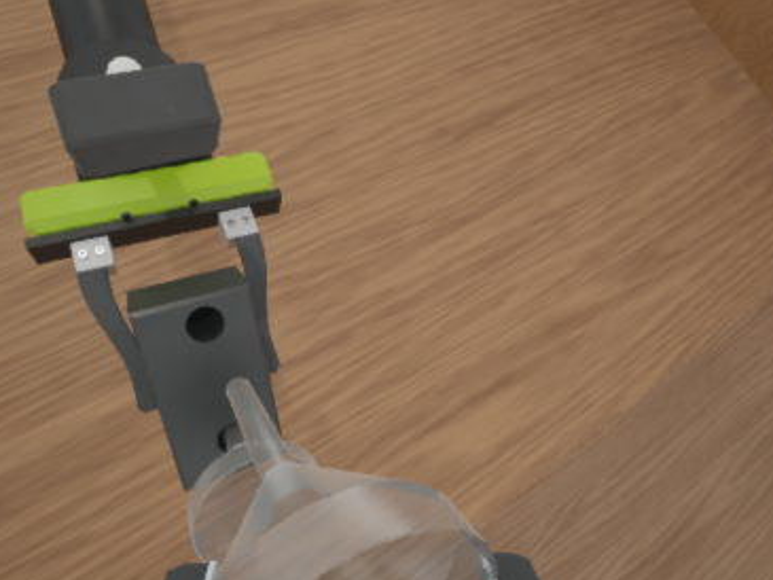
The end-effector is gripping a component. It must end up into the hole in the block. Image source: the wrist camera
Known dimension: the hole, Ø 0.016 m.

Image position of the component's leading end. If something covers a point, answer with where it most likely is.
(238, 388)
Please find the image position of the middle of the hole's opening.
(205, 324)
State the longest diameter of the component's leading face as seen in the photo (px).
25 px
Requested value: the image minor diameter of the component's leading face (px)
19 px
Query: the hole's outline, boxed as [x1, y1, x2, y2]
[185, 306, 225, 342]
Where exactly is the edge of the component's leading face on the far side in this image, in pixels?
(241, 396)
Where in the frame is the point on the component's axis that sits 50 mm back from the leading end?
(300, 517)
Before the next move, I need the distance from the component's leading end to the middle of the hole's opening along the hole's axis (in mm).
66 mm
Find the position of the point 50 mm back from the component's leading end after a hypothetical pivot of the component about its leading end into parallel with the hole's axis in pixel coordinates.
(290, 501)
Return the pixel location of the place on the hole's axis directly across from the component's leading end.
(240, 402)
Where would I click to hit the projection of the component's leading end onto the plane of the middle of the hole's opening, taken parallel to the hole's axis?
(203, 313)
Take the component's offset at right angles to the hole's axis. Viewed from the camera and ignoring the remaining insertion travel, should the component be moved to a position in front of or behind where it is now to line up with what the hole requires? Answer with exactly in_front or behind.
behind
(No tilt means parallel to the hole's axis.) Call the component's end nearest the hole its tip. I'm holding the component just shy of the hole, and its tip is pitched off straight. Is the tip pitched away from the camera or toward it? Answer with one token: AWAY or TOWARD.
TOWARD
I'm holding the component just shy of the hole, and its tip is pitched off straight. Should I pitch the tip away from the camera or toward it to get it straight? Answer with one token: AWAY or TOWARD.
AWAY
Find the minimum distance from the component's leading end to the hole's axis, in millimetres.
5 mm
